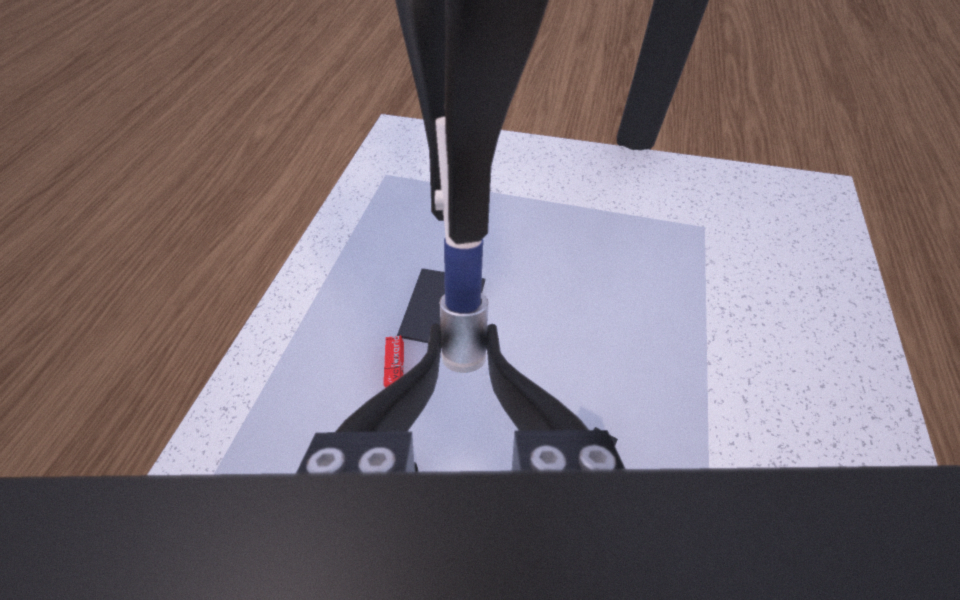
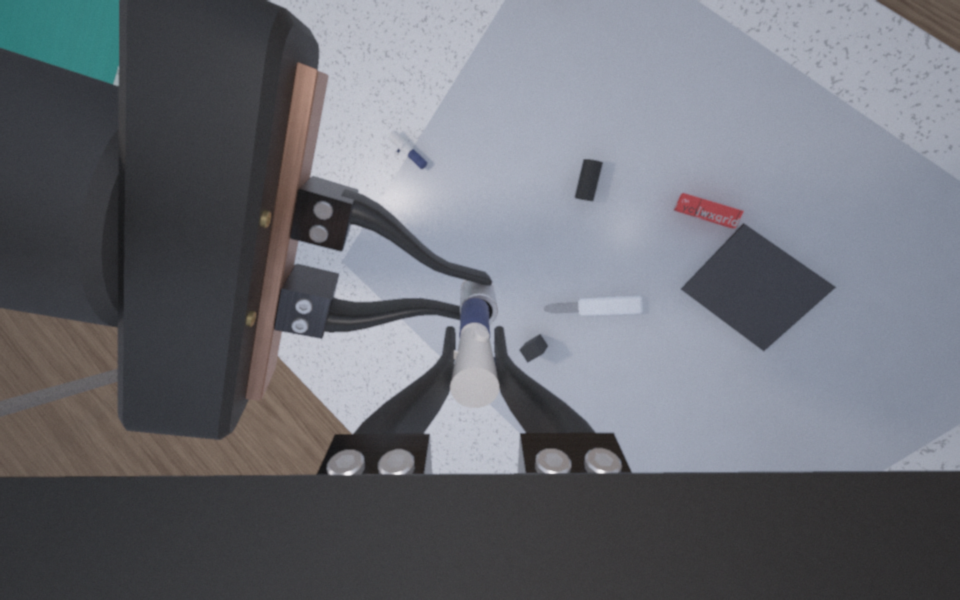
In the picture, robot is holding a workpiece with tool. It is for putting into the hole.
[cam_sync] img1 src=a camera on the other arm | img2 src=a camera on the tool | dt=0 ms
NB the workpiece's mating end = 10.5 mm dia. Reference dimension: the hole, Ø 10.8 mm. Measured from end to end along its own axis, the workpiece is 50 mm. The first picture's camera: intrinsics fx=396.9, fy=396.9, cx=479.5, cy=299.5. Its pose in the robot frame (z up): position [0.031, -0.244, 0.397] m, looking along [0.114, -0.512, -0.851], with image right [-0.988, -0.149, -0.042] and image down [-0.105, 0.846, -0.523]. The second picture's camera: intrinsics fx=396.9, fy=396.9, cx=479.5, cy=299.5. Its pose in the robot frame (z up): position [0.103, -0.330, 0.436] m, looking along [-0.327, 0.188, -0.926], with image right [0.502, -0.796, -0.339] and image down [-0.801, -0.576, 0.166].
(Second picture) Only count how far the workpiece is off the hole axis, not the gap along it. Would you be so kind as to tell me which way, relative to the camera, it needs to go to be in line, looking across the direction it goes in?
Away from the camera

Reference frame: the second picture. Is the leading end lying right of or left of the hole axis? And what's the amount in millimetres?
Left, 2 mm

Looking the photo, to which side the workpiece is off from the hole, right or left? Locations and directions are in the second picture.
Left

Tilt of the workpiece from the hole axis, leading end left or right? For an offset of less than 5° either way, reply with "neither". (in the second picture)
neither
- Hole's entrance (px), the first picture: (464, 300)
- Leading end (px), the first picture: (462, 303)
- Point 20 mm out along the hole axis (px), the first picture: (464, 239)
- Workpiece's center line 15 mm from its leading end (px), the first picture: (463, 258)
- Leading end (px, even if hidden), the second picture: (474, 309)
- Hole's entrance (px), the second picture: (479, 311)
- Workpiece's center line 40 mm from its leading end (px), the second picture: (474, 367)
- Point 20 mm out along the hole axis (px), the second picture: (480, 336)
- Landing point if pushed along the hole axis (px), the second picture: (474, 309)
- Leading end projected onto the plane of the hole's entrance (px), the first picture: (462, 304)
